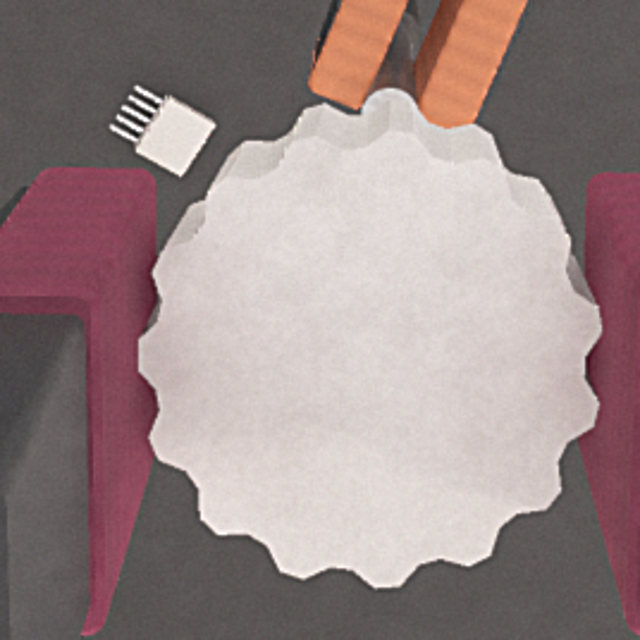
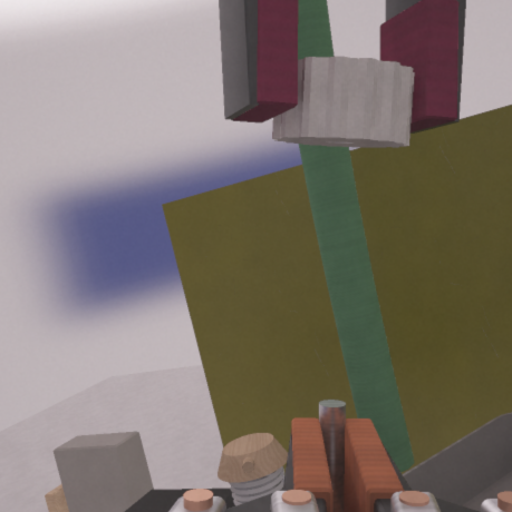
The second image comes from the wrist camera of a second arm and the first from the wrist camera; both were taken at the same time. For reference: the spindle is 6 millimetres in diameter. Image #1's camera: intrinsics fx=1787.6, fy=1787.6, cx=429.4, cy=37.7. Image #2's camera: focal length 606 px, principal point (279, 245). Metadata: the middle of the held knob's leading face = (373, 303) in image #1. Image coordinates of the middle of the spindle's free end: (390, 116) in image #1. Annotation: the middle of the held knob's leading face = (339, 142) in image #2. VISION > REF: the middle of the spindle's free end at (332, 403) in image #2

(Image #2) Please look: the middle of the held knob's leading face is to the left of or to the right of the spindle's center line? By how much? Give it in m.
right, 0.0012 m
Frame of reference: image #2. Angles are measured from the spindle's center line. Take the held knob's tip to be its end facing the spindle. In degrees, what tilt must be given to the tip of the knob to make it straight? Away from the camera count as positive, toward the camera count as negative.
-4°
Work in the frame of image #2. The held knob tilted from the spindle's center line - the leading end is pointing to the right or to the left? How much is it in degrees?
left, 3 deg
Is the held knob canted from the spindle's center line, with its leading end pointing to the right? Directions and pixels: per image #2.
no
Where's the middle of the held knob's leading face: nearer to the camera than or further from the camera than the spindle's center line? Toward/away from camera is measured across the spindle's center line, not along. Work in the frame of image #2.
further
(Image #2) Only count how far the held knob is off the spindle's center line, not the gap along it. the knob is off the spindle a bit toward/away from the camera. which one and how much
away, 1.2 mm
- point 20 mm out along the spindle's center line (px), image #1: (391, 163)
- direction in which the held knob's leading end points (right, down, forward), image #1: [-0.02, -0.09, 1.00]
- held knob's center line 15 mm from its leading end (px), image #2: (344, 74)
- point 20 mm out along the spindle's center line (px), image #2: (333, 315)
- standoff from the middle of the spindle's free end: 0.0590 m
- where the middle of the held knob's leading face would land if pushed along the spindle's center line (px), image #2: (337, 402)
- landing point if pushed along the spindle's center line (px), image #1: (374, 120)
